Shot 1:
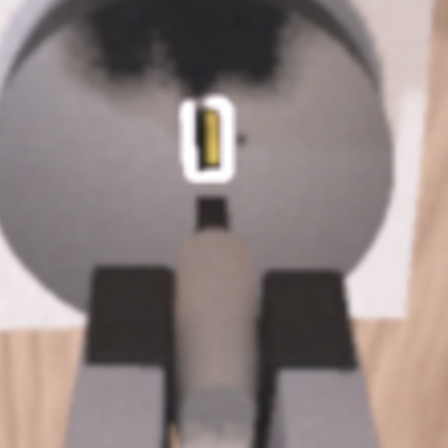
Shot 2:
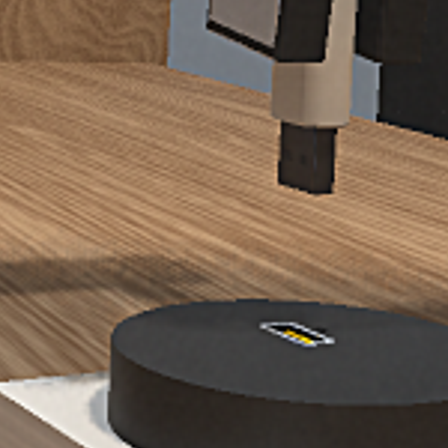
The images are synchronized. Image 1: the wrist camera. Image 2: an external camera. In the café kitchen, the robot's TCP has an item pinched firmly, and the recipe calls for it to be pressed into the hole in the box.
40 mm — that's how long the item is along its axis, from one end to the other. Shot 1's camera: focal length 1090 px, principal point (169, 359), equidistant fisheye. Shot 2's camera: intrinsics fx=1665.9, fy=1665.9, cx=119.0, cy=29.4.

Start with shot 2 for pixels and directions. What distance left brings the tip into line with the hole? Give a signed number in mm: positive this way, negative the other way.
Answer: 0
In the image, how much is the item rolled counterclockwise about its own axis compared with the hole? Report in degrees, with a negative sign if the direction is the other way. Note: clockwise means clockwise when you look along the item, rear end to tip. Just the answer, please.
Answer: -4
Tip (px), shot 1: (210, 230)
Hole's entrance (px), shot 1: (207, 140)
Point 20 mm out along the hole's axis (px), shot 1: (210, 208)
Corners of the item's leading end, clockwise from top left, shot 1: (195, 194), (228, 195), (224, 265), (193, 264)
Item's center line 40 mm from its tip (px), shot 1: (216, 431)
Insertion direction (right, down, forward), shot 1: [0.01, -0.66, 0.75]
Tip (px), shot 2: (304, 189)
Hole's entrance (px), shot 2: (296, 333)
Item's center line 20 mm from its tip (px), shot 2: (311, 76)
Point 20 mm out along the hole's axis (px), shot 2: (303, 222)
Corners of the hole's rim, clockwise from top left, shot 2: (265, 326), (288, 323), (329, 341), (305, 343)
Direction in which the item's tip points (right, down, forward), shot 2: [-0.05, 1.00, 0.07]
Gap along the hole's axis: 26 mm
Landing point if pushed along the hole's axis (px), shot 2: (296, 333)
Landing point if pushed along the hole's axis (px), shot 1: (207, 140)
